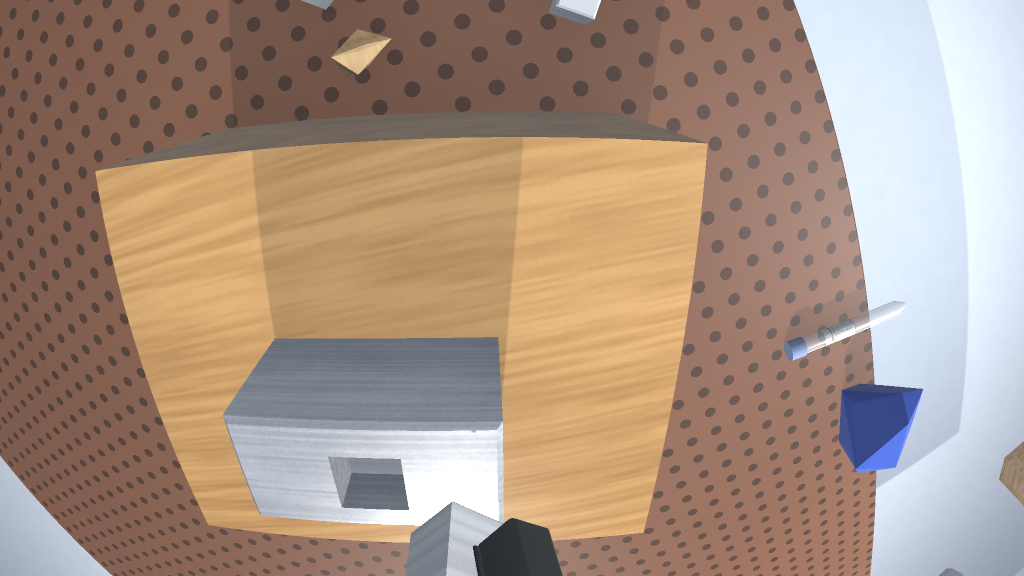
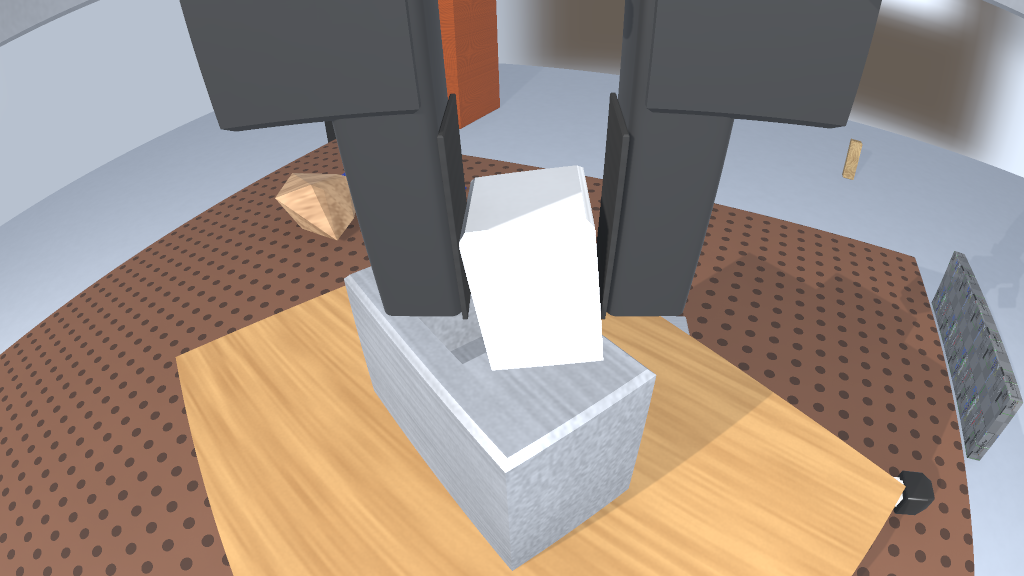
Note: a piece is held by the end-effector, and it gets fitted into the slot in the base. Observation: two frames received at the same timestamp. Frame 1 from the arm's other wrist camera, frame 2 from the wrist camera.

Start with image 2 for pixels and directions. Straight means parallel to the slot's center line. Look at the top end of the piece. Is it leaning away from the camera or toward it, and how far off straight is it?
Toward the camera, 3 degrees

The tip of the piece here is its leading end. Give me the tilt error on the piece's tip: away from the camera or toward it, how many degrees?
Away from the camera, 3°

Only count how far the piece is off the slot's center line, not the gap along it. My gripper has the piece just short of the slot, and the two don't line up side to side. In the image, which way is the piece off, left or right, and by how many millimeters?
Right, 11 mm

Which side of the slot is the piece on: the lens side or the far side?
the lens side

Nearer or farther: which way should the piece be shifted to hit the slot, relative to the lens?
Farther

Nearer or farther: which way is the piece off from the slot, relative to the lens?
Nearer

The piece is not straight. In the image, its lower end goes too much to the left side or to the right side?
right

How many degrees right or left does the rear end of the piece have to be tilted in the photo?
7° right.

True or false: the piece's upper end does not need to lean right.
false
